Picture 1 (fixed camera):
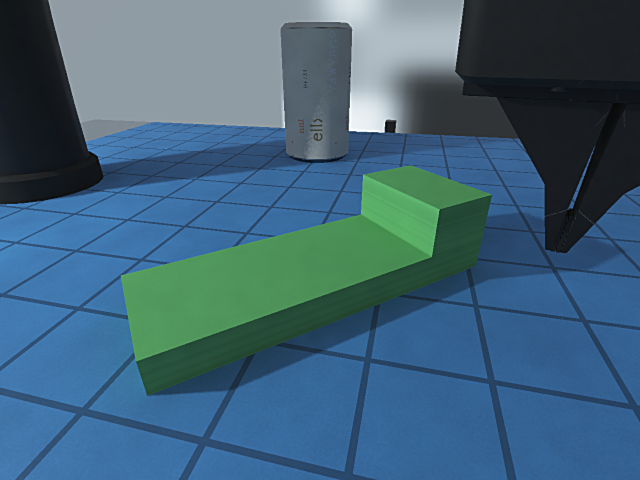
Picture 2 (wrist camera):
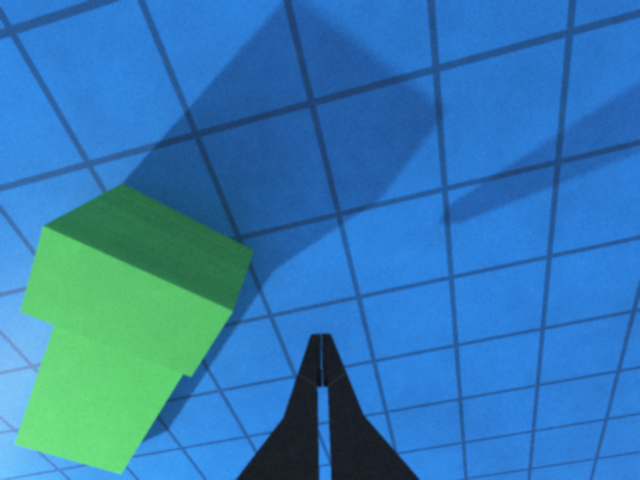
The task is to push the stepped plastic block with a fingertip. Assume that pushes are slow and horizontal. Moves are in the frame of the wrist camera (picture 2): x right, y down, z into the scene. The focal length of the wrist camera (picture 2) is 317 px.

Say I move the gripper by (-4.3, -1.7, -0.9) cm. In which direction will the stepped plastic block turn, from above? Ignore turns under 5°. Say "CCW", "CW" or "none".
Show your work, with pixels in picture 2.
The push goes from (321, 337) to (201, 299).
In picture 2, it goes mostly left.
The center of mass is at (126, 344). Projected to the push's height, it's at (104, 374).
The push's line passes above the center of mass.
Pushing left, above the center of mass, turns it counterclockwise.
Answer: CCW

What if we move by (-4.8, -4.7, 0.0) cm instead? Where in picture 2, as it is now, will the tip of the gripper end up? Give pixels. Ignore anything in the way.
(197, 216)
